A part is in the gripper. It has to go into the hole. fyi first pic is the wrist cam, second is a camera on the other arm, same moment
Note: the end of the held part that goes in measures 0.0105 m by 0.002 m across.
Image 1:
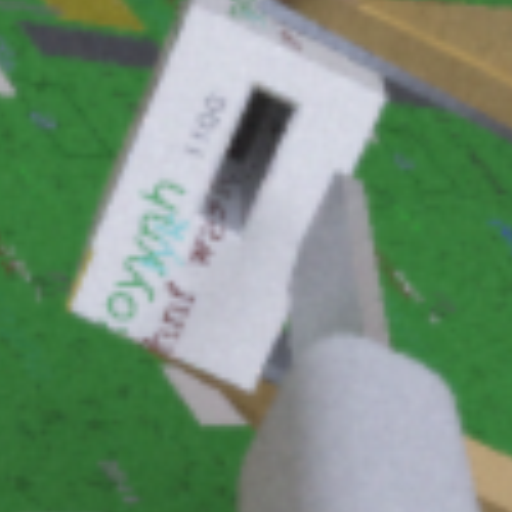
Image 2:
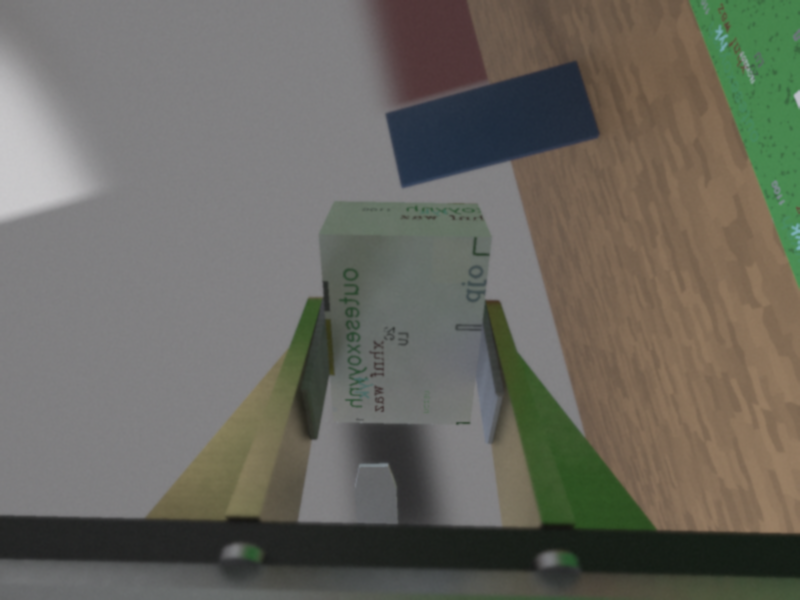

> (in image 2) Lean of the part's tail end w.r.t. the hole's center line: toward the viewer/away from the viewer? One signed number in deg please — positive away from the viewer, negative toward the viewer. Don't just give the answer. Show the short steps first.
Tip at (373, 465)
10 mm back along its center line: (375, 493)
If it were straight, that would be at (374, 492)
The difference has a component of 1.0 px toward the viewer
At about 3.32 px/mm, that's 1.0 / 3.32 = 0.3 mm
Its tail end leans asin(0.3 / 10) = 2° that way, so its tip points away from the viewer
=> -2
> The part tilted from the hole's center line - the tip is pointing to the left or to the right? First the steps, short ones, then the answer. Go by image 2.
Tip at (373, 465)
10 mm back along its center line: (375, 493)
If it were straight, that would be at (374, 492)
The difference has a component of 1.5 px to the right
At about 3.91 px/mm, that's 1.5 / 3.91 = 0.4 mm
Its tail end leans asin(0.4 / 10) = 2° that way, so its tip points to the left
=> Left
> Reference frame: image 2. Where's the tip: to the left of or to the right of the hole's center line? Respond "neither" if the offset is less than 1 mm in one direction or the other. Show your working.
Tip at (373, 465), hole at (383, 395)
Gap along the axis ≈ 16.7 mm
Pushed straight in, it lands at (372, 414)
Its miss has a component of 11.0 px to the left
Scale that way ≈ 4.27 px/mm
Offset = 11.0 / 4.27 = 2.6 mm
=> Left
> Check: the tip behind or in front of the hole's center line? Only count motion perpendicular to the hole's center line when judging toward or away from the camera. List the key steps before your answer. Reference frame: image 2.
Tip at (373, 465), hole at (383, 395)
Gap along the axis ≈ 16.7 mm
Pushed straight in, it lands at (372, 414)
Its miss has a component of 18.3 px toward the viewer
Scale that way ≈ 2.92 px/mm
Offset = 18.3 / 2.92 = 6.3 mm
=> In front
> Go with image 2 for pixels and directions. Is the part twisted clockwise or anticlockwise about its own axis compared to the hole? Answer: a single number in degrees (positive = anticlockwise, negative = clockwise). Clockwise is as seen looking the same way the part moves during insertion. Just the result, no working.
-1
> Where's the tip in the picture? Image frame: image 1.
(322, 209)
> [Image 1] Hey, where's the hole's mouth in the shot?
(246, 163)
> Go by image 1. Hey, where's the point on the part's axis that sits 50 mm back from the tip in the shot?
(341, 399)
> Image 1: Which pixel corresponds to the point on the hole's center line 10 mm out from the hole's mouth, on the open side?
(245, 185)
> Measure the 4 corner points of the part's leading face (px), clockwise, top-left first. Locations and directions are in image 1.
(335, 170), (345, 175), (309, 248), (299, 243)
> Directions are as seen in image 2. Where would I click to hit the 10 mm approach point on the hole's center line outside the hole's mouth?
(383, 426)
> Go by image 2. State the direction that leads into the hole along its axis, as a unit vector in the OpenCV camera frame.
[0.01, -0.87, -0.49]
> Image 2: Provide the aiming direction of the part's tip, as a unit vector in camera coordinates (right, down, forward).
[-0.03, -0.89, -0.46]
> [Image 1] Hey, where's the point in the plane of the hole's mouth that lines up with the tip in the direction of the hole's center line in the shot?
(319, 171)
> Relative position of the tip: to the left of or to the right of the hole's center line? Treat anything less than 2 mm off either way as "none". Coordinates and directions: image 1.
Right
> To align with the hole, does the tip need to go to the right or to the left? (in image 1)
Left
